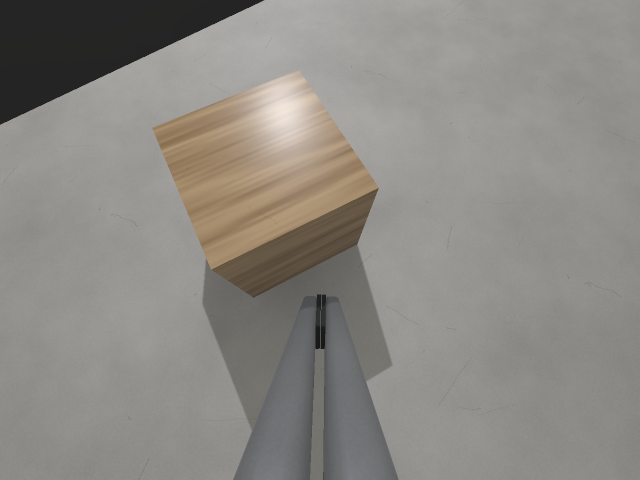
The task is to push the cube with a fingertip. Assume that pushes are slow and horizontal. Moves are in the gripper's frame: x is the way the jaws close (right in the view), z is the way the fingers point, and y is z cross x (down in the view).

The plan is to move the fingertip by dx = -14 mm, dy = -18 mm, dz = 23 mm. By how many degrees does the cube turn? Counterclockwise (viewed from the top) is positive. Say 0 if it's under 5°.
0
